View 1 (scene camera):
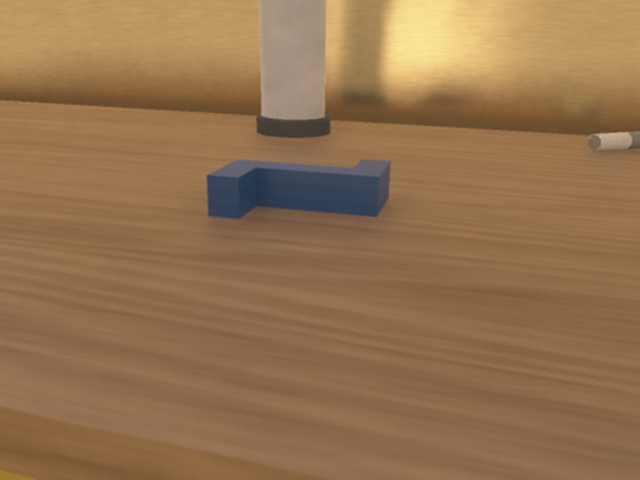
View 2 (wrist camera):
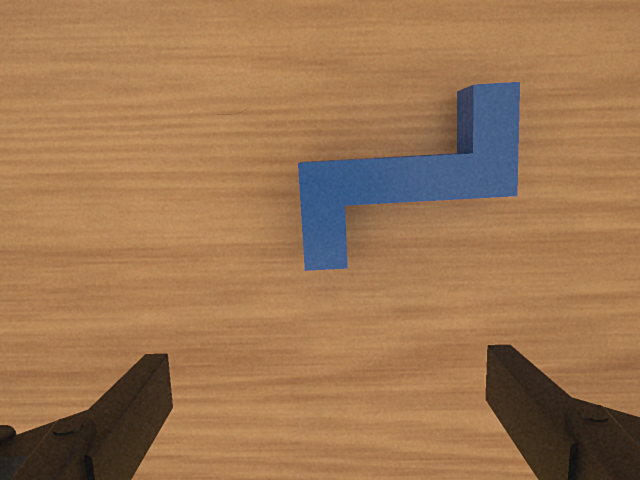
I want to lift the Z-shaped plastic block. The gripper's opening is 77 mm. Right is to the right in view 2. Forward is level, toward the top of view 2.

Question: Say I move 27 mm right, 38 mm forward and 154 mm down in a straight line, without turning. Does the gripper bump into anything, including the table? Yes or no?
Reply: Yes
